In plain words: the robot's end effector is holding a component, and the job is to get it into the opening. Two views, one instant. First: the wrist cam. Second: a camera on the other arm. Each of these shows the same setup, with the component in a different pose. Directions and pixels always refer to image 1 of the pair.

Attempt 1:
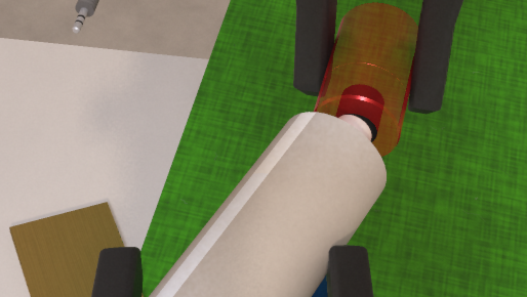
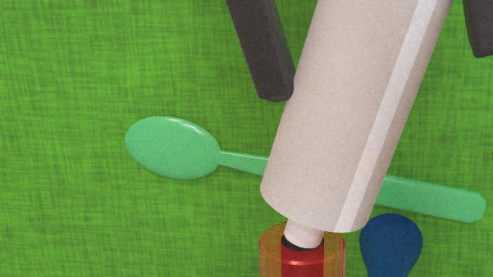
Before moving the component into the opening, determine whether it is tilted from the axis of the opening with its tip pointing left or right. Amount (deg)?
right, 17°
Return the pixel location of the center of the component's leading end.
(354, 129)
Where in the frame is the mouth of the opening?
(355, 130)
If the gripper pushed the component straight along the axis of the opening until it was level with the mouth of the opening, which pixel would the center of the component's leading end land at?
(355, 124)
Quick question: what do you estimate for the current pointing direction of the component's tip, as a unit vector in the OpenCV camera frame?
[0.51, -0.64, 0.58]

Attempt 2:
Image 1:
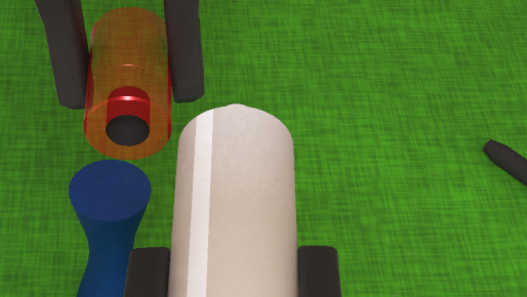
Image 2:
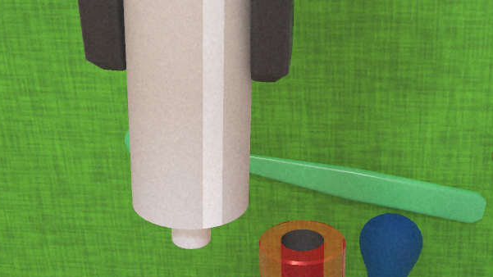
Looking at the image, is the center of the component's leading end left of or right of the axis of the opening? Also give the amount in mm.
right, 18 mm
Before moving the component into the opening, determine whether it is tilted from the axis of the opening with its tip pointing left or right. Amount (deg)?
right, 3°
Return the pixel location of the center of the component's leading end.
(236, 117)
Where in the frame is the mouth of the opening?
(127, 130)
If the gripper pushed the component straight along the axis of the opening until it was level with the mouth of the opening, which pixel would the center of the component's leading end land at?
(236, 111)
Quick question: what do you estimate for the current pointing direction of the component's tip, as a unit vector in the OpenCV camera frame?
[-0.01, -0.70, 0.71]

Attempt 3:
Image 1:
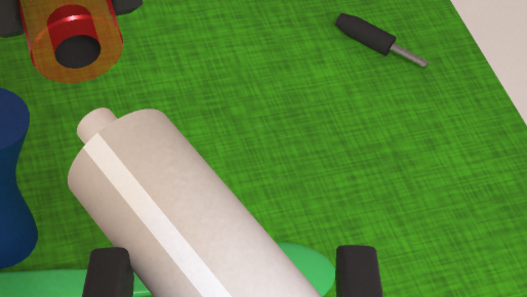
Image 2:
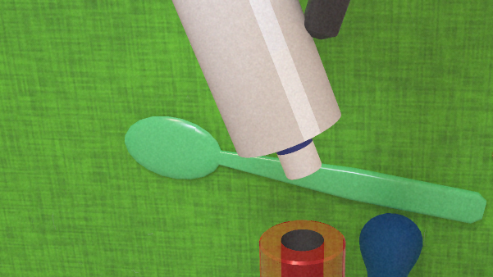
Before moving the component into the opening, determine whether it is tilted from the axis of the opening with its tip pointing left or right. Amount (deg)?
left, 21°
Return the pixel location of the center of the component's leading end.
(93, 122)
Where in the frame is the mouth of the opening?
(78, 51)
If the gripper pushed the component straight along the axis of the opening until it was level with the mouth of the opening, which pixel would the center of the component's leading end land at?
(81, 76)
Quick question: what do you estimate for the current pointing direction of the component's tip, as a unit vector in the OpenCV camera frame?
[-0.61, -0.68, 0.40]

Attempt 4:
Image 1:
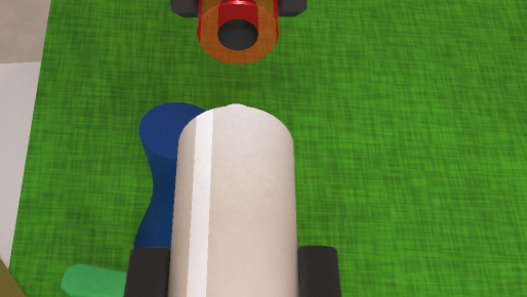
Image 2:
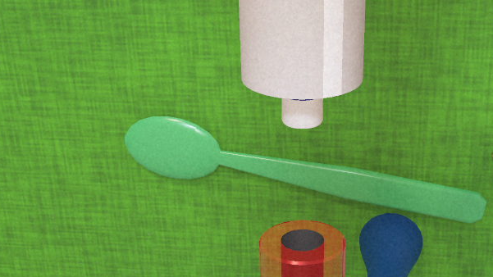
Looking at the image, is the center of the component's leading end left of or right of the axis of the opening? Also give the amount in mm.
0 mm
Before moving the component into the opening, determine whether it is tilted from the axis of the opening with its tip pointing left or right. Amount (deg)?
0°
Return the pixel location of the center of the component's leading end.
(236, 117)
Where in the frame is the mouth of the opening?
(237, 34)
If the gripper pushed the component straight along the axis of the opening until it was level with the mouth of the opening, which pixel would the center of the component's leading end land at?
(237, 34)
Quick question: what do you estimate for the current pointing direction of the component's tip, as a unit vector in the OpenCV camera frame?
[-0.01, -0.70, 0.71]
